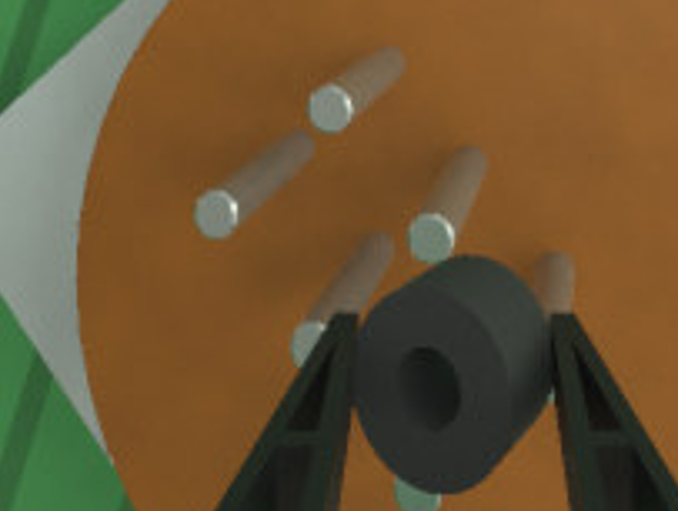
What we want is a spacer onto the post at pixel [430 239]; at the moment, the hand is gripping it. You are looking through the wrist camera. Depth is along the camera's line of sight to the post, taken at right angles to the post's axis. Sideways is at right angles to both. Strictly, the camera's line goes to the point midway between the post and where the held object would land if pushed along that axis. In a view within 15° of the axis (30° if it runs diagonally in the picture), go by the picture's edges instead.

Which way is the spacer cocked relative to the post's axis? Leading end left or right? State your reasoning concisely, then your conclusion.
Leading end at (478, 344)
10 mm back along its center line: (446, 372)
If it were straight, that would be at (468, 379)
The difference has a component of 23.7 px left
At about 8.03 px/mm, that's 23.7 / 8.03 = 3.0 mm
Its tail end leans asin(3.0 / 10) = 17° that way, so its leading end points right
So: Right
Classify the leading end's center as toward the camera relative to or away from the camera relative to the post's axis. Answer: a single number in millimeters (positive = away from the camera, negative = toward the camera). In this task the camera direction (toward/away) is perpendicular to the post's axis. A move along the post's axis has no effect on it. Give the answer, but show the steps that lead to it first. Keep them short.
Leading end at (478, 344), post at (430, 239)
Gap along the axis ≈ 41.3 mm
Pushed straight on, it lands at (508, 240)
Its miss has a component of 35.4 px toward the camera
Scale that way ≈ 5.74 px/mm
Offset = 35.4 / 5.74 = 6.2 mm
So: -6.2
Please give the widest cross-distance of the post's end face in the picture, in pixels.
44 px
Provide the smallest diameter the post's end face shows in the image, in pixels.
39 px
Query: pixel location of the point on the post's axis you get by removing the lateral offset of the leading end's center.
(378, 342)
